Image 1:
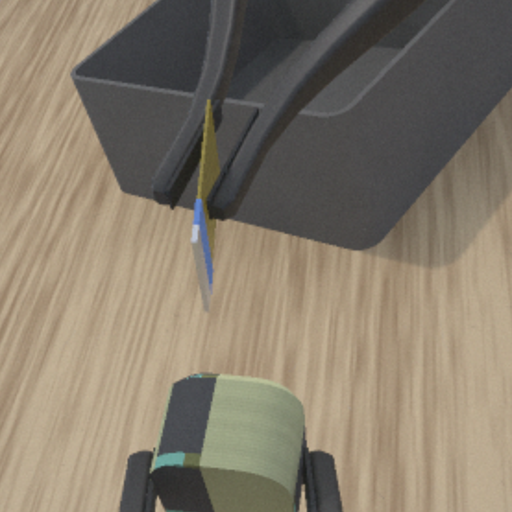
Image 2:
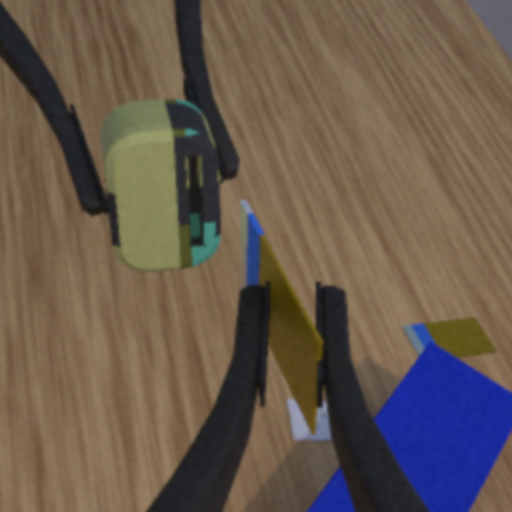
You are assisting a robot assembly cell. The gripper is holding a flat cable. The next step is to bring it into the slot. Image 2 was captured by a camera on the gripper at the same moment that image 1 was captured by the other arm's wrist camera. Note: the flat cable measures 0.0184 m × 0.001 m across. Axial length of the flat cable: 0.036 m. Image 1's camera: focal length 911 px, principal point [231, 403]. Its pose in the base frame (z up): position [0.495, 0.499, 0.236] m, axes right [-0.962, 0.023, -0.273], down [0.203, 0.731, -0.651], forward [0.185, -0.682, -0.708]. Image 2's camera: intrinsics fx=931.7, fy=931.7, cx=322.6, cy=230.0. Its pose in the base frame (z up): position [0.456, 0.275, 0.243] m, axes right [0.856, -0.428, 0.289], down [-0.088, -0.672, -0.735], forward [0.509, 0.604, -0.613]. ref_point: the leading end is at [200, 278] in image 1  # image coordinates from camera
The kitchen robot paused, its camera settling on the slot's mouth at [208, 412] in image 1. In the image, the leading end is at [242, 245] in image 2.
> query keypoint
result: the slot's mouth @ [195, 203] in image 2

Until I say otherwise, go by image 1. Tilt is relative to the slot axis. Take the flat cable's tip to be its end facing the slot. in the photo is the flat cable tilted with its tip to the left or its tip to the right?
right

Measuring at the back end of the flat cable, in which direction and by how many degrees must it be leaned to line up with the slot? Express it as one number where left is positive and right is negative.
-6°

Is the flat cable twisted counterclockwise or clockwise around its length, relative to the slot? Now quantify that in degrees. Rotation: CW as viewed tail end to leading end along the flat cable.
0°

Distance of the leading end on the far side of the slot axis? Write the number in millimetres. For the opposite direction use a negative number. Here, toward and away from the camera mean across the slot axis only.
-3.0

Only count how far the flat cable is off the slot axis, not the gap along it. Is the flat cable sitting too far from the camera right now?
No

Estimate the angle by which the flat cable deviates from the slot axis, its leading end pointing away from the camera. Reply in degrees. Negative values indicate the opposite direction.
-7

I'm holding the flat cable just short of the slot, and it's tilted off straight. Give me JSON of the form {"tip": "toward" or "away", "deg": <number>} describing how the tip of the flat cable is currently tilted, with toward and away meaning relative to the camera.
{"tip": "toward", "deg": 7}

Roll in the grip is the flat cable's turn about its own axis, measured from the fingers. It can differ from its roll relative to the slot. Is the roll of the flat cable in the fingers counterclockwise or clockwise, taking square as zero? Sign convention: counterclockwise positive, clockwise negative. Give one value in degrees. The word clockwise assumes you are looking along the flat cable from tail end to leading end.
-2
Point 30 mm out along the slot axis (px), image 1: [237, 265]
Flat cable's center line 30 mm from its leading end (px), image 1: [212, 158]
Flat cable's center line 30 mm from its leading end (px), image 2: [303, 362]
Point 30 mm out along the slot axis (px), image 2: [219, 290]
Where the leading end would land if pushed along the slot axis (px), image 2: [220, 181]
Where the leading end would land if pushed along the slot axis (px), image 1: [174, 397]
